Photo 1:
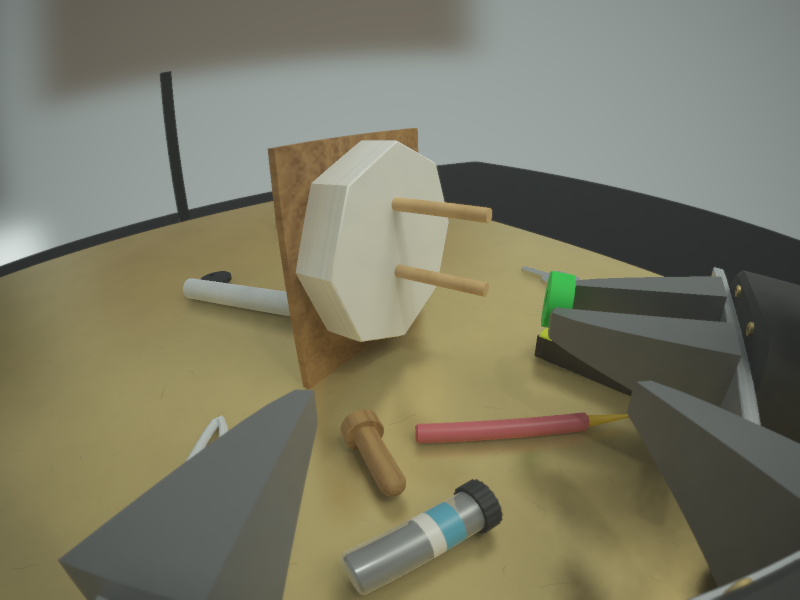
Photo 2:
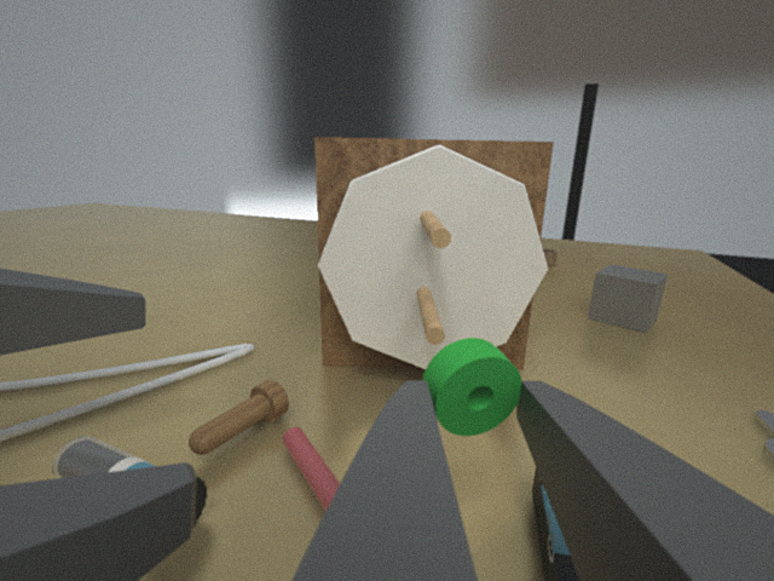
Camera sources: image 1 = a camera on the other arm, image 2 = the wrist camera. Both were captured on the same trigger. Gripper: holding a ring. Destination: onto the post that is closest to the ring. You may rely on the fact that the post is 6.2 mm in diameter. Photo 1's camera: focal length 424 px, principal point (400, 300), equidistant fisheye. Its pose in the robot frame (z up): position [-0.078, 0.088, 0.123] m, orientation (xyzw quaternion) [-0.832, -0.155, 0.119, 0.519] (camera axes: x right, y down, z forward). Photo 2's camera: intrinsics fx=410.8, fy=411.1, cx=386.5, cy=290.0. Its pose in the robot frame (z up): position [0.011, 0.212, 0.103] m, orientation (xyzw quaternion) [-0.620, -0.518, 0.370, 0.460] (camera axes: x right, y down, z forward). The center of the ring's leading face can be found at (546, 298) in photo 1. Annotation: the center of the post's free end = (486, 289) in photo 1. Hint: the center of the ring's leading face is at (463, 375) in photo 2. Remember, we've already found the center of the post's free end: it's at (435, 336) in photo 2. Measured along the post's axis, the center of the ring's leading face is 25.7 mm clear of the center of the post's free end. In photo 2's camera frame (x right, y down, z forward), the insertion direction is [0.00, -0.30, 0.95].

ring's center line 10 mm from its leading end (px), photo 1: (569, 302)
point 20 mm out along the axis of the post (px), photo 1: (530, 299)
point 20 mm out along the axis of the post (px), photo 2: (443, 365)
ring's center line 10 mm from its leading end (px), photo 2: (480, 398)
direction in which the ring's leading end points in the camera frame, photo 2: [-0.26, -0.38, 0.89]
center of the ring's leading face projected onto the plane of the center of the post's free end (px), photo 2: (449, 336)
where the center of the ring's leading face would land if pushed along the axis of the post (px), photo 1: (490, 286)
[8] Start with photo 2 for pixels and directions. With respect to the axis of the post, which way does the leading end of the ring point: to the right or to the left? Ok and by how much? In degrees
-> left, 13°
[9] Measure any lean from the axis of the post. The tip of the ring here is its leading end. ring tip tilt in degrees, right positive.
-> -13
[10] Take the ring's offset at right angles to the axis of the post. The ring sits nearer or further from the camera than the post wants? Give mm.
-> Further, 2 mm.
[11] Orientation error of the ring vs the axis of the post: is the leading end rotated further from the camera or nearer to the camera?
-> nearer
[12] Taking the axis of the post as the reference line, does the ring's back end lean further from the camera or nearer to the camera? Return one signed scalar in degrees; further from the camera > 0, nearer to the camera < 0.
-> 10
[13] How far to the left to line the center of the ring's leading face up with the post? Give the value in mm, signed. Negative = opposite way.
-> 4
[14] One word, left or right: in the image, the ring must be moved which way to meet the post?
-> left
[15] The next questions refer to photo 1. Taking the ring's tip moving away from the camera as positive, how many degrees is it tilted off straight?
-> -16°
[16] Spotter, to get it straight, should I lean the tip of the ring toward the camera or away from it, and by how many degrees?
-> Away from the camera, 16°
